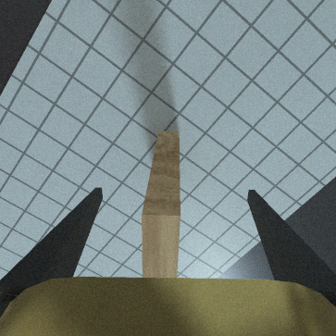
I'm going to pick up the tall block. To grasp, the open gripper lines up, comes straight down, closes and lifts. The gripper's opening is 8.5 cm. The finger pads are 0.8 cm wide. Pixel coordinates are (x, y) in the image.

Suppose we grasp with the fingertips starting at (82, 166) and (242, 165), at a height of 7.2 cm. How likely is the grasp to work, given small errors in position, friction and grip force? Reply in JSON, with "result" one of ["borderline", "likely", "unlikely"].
{"result": "borderline"}
